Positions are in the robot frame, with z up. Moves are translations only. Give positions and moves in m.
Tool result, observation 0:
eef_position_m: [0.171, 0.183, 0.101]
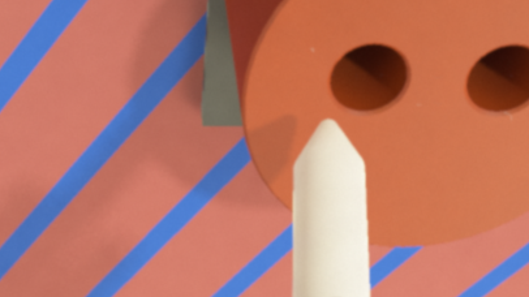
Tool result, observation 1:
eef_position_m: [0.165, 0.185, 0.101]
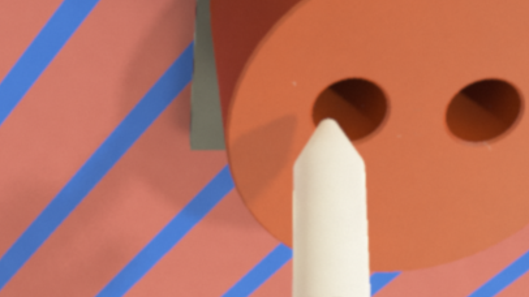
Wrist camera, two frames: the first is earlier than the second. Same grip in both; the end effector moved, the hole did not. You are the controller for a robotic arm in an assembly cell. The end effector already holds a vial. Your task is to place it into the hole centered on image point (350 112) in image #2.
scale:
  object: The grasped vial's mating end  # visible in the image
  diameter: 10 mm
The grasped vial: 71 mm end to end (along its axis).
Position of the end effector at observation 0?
[0.171, 0.183, 0.101]
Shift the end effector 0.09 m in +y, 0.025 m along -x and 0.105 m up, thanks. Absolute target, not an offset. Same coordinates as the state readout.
[0.140, 0.275, 0.206]
